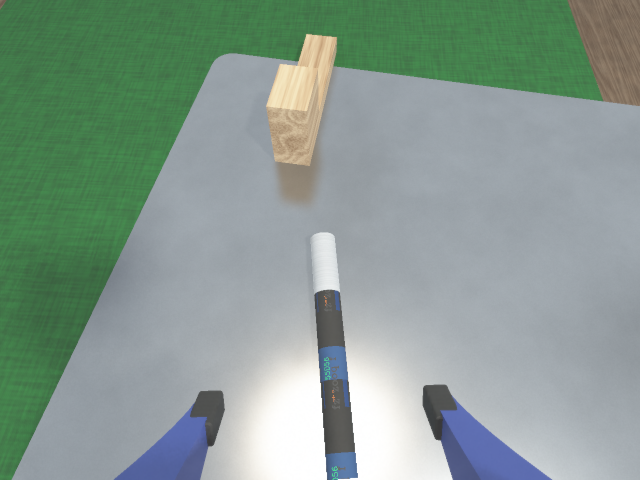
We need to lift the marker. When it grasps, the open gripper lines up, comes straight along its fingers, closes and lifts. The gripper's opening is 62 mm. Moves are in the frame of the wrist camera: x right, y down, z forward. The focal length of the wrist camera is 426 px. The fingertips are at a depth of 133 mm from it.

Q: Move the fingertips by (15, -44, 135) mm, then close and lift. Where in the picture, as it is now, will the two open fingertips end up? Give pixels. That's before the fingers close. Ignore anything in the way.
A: (295, 250) and (393, 247)

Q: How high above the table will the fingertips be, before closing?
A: 18 mm

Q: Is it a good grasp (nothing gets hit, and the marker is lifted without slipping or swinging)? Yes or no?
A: No

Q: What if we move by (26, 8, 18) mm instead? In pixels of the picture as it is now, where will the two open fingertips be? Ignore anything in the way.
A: (308, 404) and (482, 399)

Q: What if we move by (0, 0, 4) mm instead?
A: (227, 395) and (419, 390)

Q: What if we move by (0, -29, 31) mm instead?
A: (242, 293) and (402, 289)
